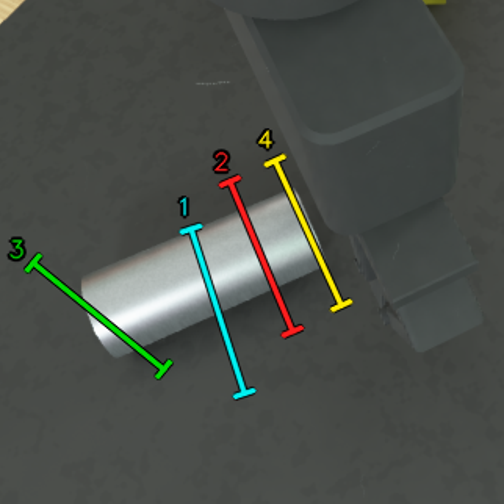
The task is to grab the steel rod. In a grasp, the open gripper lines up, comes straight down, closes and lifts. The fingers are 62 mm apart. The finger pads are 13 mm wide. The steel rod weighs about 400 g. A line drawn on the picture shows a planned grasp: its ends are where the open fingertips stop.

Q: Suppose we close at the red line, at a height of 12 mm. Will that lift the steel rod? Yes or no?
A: Yes
